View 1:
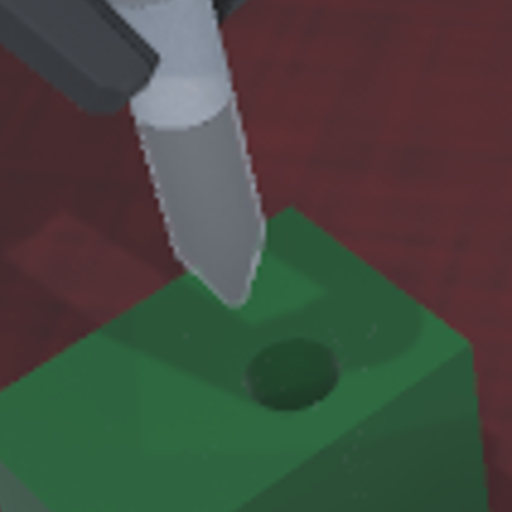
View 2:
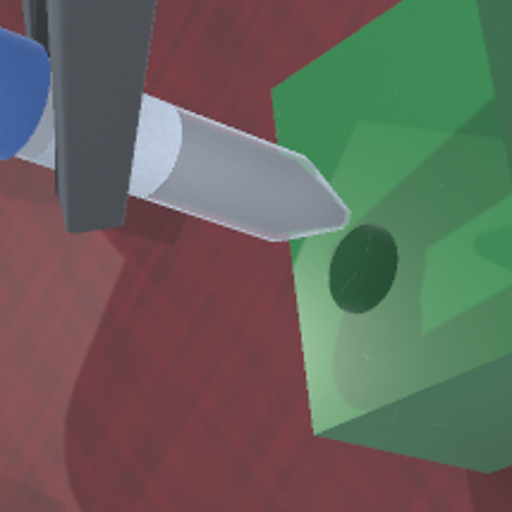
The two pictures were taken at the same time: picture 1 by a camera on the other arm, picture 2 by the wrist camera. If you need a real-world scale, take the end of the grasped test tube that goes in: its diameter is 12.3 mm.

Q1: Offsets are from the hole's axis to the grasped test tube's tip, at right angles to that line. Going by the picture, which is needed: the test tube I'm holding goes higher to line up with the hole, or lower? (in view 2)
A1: lower
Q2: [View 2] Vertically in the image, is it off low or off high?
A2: High
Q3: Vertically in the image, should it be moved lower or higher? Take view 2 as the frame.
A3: Lower
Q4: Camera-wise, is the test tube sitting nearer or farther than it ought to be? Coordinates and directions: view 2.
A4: nearer
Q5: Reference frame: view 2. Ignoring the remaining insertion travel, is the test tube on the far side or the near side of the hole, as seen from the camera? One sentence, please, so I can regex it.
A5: It is on the near side.
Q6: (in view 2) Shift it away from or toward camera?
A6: Away
